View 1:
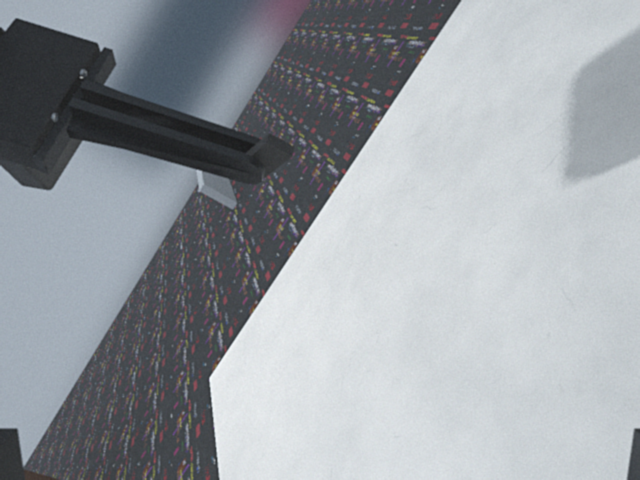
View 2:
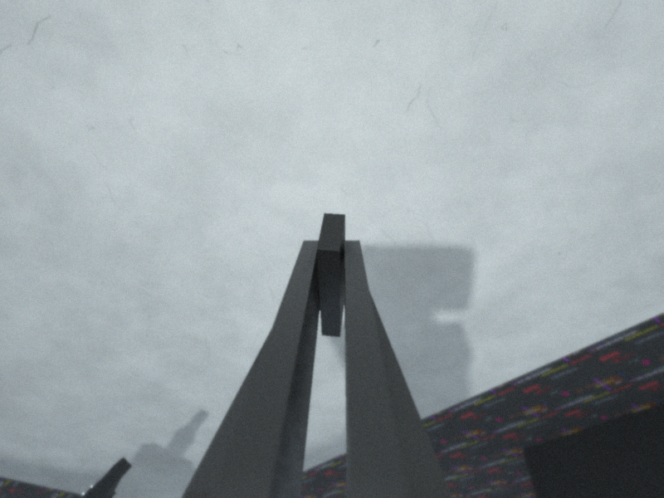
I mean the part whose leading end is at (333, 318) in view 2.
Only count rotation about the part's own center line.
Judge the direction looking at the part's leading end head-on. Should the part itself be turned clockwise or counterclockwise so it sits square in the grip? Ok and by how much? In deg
clockwise, 6 deg

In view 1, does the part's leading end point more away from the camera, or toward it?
toward

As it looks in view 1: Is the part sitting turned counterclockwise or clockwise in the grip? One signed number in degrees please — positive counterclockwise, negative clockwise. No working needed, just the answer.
6
